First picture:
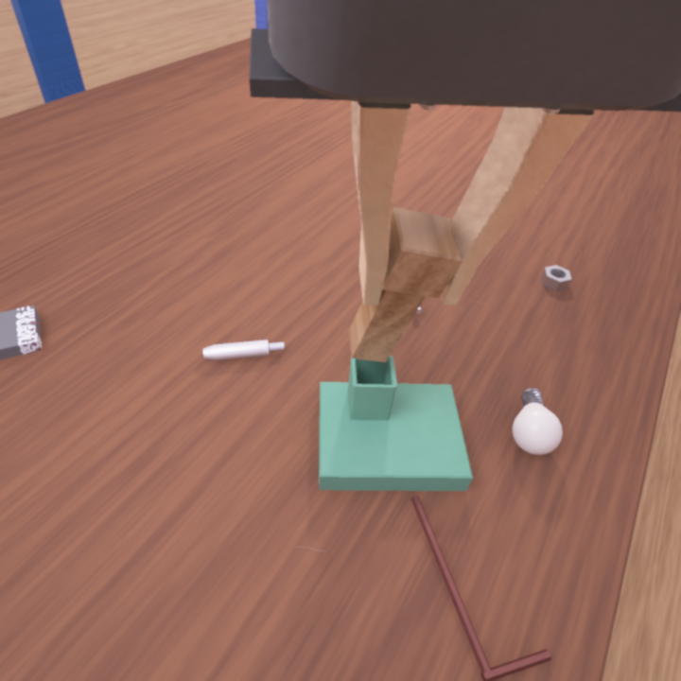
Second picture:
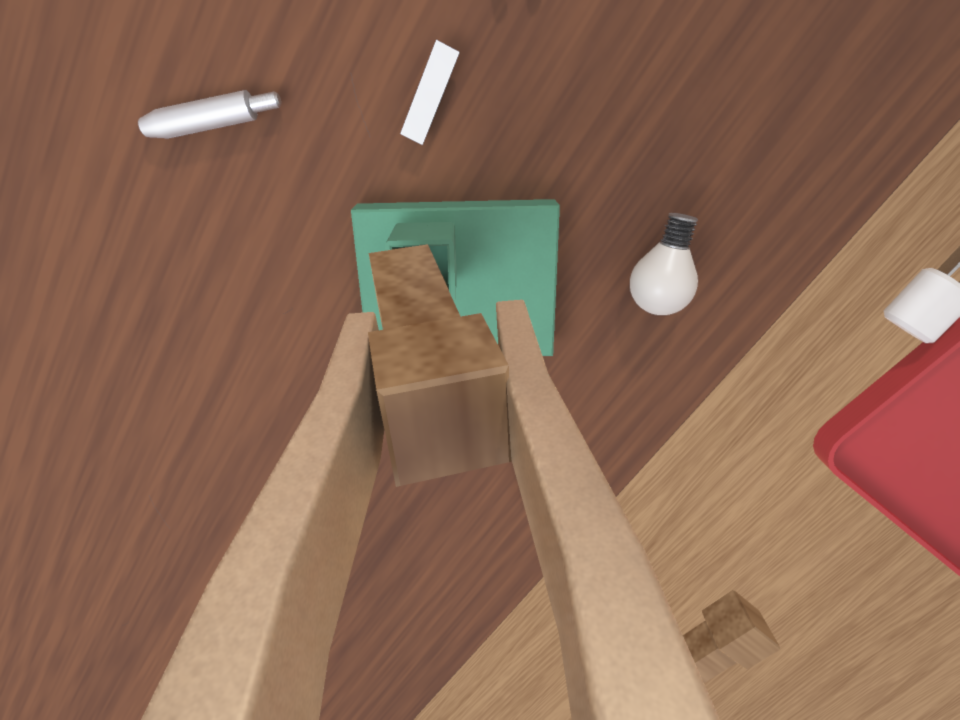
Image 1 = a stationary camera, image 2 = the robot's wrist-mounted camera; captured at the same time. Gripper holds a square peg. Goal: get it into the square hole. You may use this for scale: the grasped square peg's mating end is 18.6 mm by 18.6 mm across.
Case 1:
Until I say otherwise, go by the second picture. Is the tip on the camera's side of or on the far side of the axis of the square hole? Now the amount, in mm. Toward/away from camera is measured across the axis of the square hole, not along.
camera's side, 2.0 mm
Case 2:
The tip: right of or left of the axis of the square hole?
left
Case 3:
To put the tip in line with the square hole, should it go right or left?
right
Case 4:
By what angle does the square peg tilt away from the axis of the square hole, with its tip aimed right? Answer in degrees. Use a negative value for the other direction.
-14
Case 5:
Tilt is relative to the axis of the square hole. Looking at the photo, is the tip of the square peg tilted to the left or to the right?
To the left.
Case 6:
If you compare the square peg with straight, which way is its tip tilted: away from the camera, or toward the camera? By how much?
Toward the camera, 3 degrees
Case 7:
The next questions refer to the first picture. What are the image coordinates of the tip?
(367, 345)
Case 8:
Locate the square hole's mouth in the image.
(373, 370)
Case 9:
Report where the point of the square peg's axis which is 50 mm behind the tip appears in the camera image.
(402, 280)
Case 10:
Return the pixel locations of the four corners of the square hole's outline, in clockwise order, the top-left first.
(355, 357), (389, 358), (392, 383), (357, 383)
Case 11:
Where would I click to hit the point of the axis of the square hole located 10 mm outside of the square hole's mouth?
(375, 357)
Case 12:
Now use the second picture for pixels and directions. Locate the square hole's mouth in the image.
(421, 273)
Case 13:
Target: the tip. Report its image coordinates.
(402, 276)
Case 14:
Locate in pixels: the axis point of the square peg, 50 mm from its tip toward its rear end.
(427, 357)
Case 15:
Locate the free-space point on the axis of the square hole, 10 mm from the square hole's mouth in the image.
(419, 282)
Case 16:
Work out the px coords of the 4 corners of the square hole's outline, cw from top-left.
(391, 247), (447, 246), (449, 298), (396, 299)
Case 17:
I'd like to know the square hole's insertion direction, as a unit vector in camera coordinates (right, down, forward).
[-0.03, -0.43, 0.90]
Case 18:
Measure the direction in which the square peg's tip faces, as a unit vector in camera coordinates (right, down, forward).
[-0.24, -0.53, 0.82]
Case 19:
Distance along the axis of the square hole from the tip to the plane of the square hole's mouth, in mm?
15.0 mm
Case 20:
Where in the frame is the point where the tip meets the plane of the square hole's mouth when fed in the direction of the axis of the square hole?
(406, 263)
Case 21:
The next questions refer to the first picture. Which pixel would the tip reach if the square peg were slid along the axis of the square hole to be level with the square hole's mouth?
(364, 364)
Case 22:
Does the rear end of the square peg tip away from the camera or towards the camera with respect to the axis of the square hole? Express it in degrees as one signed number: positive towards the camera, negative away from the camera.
5
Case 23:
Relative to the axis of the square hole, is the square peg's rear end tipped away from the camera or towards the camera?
towards
